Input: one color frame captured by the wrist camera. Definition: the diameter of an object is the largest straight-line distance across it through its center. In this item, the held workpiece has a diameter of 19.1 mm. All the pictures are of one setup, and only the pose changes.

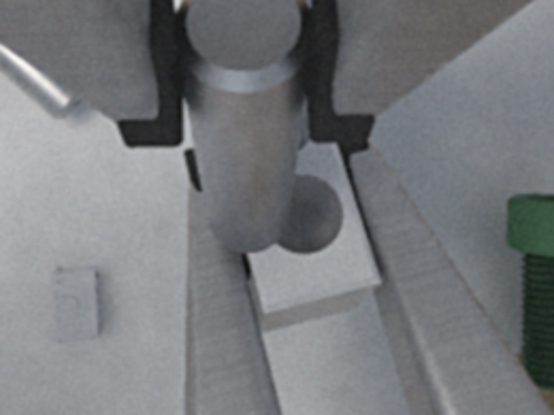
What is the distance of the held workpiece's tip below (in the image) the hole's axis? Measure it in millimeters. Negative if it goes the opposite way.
+0.6
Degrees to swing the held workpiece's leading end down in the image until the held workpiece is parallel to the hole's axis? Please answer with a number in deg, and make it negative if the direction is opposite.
-3
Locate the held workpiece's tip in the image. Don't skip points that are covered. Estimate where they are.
(248, 215)
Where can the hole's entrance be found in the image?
(302, 213)
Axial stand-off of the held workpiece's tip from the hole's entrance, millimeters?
Unclear from nearly end-on: about 0 to 4 mm. A side view would settle it.

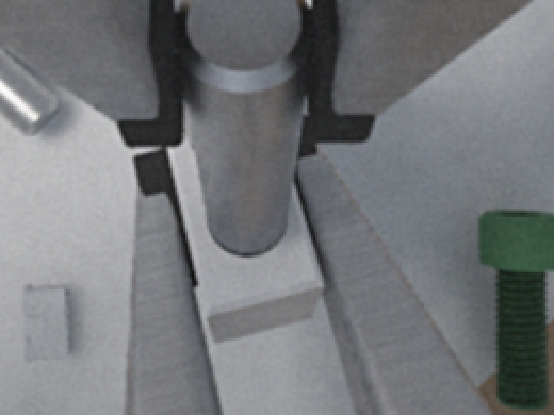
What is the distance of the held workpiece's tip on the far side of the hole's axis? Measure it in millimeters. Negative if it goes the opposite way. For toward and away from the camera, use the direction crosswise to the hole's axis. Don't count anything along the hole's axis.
0.0
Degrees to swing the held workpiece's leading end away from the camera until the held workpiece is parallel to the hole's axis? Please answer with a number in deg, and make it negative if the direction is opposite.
0
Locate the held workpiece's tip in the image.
(247, 215)
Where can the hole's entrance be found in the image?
(247, 216)
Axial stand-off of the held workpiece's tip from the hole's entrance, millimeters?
1.1 mm

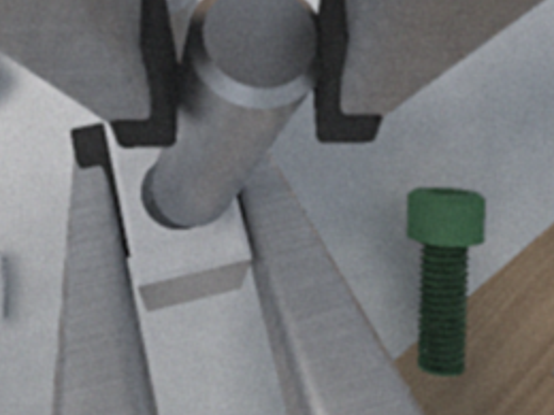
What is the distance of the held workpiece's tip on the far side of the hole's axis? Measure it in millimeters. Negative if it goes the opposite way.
-1.1
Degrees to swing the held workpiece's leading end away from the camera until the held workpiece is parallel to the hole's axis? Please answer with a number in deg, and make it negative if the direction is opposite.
-3
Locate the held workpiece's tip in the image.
(192, 188)
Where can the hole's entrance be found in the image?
(180, 191)
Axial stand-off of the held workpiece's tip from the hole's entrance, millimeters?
5.8 mm

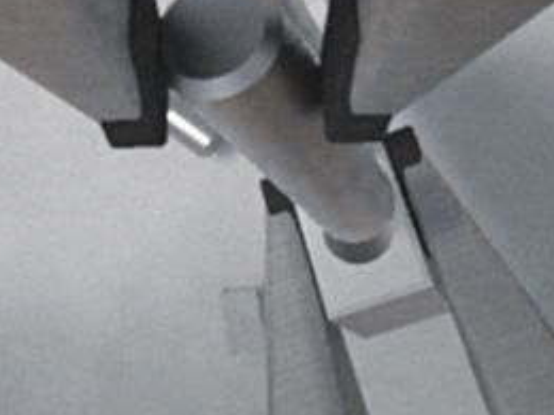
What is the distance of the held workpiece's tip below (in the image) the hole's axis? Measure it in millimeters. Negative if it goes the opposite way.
+0.8
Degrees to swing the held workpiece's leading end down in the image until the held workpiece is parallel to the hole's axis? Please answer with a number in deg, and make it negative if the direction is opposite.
0
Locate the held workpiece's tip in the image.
(355, 203)
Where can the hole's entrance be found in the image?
(358, 227)
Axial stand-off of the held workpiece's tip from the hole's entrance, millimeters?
26.3 mm

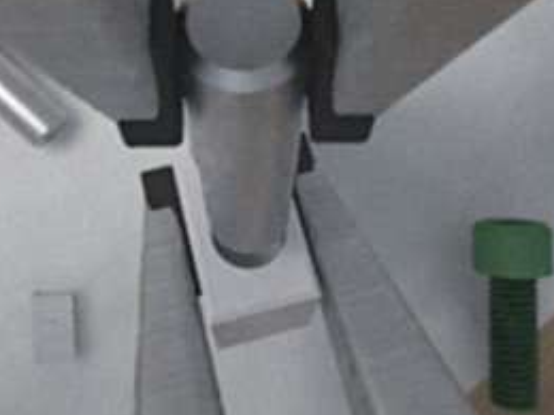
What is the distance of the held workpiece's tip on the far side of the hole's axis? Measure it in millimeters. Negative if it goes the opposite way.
0.0
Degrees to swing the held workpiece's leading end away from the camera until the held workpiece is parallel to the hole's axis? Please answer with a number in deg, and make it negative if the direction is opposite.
0
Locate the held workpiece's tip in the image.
(248, 215)
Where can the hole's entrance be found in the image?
(248, 230)
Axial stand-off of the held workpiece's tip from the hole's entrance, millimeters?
13.5 mm

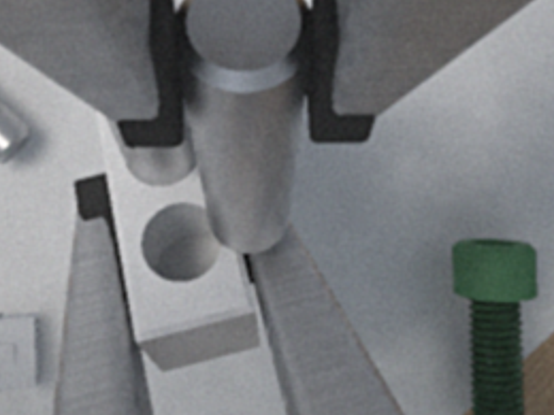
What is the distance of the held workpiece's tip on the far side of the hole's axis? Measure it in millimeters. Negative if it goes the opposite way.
+1.5
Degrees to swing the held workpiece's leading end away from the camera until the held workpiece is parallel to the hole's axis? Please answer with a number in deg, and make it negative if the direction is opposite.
-3
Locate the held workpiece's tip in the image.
(248, 215)
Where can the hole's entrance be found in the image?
(181, 241)
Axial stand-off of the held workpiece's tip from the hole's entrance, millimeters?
2.7 mm

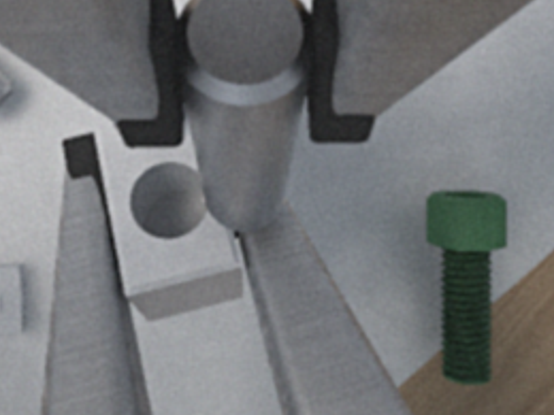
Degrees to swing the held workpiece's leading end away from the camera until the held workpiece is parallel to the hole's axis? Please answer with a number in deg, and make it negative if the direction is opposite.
-3
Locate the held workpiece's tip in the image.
(243, 193)
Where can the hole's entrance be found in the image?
(169, 199)
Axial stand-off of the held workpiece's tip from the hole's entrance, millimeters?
3.9 mm

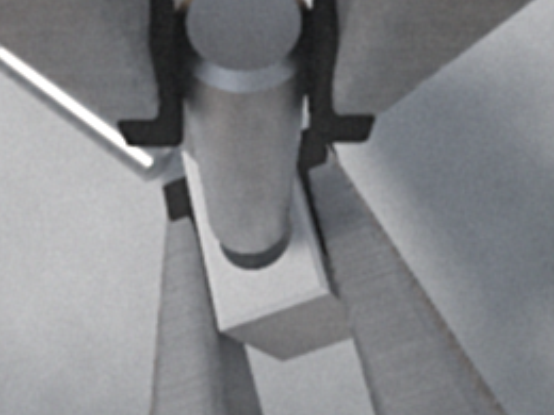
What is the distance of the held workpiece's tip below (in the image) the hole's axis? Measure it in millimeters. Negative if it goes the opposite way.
-1.3
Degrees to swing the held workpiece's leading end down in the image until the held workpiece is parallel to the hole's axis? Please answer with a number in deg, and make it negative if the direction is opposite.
+3
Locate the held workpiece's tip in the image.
(248, 215)
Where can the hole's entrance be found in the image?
(255, 231)
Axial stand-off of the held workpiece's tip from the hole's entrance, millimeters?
7.8 mm
